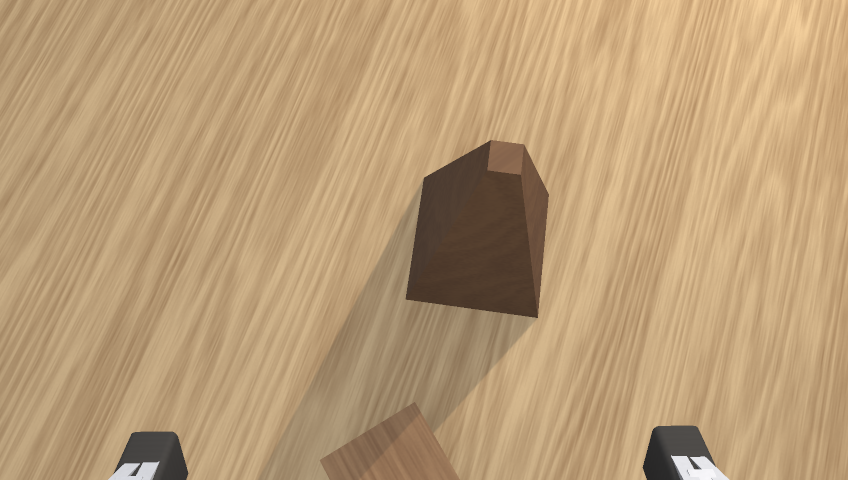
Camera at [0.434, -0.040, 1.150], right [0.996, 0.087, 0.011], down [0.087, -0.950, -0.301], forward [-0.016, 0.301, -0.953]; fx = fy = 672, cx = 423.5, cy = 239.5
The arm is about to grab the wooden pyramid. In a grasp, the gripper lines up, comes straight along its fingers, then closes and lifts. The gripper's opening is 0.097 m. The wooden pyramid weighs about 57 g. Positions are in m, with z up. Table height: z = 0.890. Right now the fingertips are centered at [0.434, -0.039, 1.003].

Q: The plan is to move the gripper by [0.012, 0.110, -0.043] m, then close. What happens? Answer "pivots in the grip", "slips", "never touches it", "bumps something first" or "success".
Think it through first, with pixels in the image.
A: Open fingertips: [334, 94] and [637, 93]
Their height above the table: 0.070 m
Way in: clear.
The fingers overlap it by 0.031 m from their tips.
Width at the pads: 0.011 m
Once gripped, the pads press on it about 20° from head-on.
Weight: about 57 g
Center of mass: [485, 225]
The pads can hold that.
Answer: success
